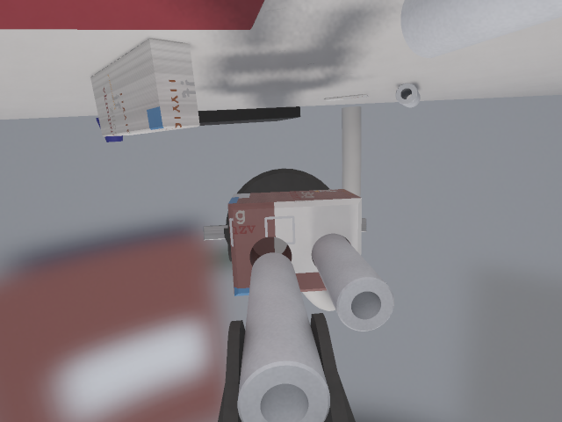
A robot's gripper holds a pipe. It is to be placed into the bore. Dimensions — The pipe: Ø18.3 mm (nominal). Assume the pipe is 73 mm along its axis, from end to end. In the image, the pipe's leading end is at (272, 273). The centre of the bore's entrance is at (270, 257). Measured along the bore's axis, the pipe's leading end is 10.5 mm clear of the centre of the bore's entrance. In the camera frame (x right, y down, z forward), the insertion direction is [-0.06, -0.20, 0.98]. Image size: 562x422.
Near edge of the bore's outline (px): (269, 236)
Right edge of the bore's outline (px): (291, 255)
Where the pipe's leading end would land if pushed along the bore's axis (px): (272, 264)
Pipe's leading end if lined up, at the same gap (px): (271, 265)

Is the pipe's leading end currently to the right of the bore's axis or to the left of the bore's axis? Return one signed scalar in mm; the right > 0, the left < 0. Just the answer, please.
0.3

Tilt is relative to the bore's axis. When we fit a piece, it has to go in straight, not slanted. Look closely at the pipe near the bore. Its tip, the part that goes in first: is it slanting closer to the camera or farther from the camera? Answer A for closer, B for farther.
B

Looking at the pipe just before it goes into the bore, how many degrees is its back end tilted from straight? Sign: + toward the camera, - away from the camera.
+2°

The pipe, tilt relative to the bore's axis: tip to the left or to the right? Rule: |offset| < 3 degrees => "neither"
neither

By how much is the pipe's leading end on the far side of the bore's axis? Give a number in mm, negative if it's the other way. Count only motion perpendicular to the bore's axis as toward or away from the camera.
3.6
